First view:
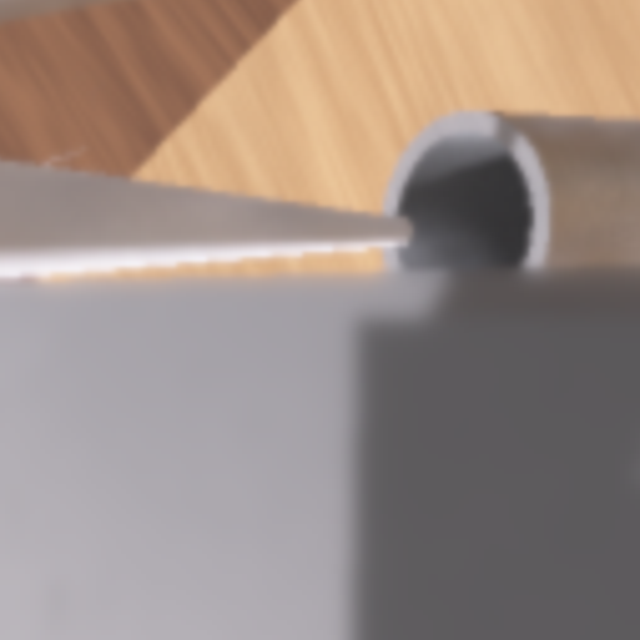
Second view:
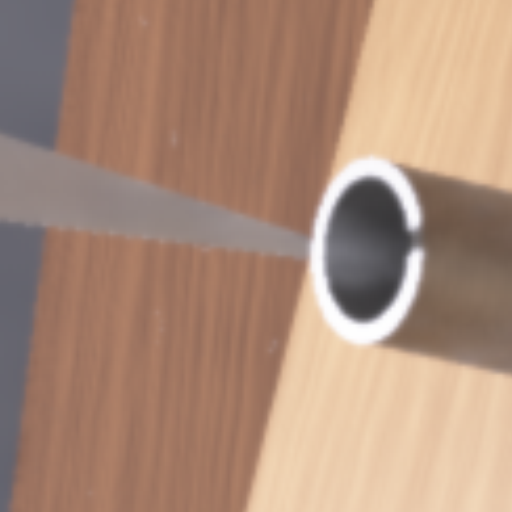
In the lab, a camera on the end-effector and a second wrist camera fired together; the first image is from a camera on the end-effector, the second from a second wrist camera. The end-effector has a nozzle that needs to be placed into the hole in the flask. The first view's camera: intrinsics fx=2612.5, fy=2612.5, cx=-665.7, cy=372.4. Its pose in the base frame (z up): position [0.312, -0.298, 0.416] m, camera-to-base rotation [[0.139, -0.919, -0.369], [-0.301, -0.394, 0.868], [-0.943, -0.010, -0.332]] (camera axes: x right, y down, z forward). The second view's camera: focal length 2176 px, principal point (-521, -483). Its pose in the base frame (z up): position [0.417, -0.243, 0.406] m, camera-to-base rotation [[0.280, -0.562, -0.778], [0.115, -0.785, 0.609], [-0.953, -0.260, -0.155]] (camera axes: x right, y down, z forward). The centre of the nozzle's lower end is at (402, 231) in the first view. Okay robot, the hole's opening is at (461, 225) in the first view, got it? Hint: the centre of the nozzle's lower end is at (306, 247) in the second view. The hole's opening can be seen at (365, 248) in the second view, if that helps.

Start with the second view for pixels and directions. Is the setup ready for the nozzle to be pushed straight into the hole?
Yes. It's lined up and straight, so slide it straight in.
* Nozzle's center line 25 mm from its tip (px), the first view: (50, 220)
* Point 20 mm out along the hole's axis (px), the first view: (190, 215)
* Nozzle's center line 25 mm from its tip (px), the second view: (14, 180)
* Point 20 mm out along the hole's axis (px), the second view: (136, 195)
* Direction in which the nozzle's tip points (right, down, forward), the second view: [0.95, 0.26, 0.15]
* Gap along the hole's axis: 5.2 mm
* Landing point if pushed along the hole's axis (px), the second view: (365, 261)
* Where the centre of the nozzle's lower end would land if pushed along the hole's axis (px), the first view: (470, 233)
